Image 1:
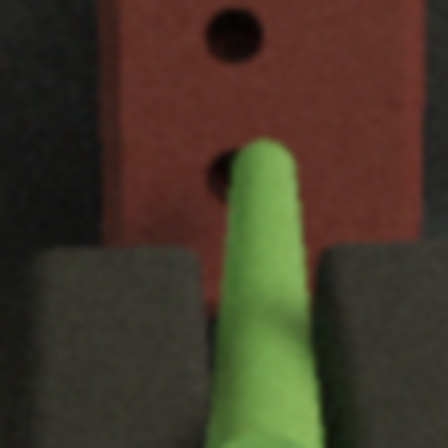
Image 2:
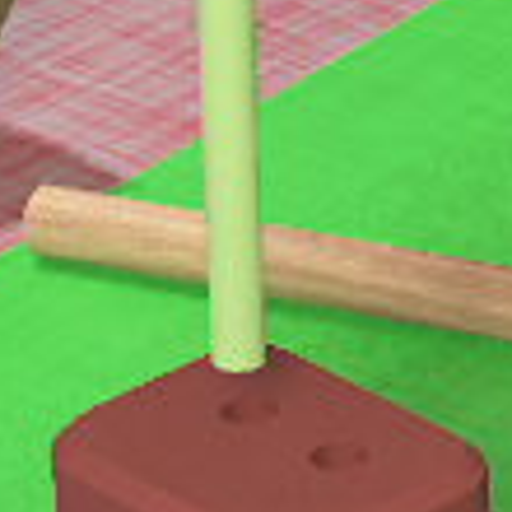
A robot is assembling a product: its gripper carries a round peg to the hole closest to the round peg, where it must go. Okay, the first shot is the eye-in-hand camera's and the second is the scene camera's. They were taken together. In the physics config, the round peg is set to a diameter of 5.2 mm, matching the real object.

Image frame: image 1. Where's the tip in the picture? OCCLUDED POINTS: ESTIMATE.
(263, 171)
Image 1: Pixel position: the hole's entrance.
(234, 177)
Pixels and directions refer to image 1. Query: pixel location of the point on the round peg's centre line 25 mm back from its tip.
(263, 238)
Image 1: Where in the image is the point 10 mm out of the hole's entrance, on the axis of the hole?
(239, 199)
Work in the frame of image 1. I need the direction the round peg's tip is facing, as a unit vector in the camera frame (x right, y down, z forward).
[0.05, -0.20, 0.98]
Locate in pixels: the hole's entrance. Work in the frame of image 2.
(249, 410)
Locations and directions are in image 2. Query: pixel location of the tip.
(238, 359)
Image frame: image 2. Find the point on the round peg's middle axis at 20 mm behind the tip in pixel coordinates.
(231, 166)
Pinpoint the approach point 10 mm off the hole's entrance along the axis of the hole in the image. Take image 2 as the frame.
(241, 318)
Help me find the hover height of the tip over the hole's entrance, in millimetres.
7.2
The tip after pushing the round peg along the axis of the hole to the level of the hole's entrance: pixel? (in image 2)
(244, 425)
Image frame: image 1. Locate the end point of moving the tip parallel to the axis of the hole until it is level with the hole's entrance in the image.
(259, 156)
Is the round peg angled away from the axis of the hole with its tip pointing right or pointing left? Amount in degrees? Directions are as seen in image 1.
3° right
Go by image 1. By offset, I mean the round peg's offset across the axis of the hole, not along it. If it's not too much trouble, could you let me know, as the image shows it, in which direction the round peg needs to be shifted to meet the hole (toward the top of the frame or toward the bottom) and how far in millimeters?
Toward the bottom of the frame, 2.0 mm
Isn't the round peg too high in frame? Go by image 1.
Yes
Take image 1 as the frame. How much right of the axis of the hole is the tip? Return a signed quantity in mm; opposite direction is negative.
2.2
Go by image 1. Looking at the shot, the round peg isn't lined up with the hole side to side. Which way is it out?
Right
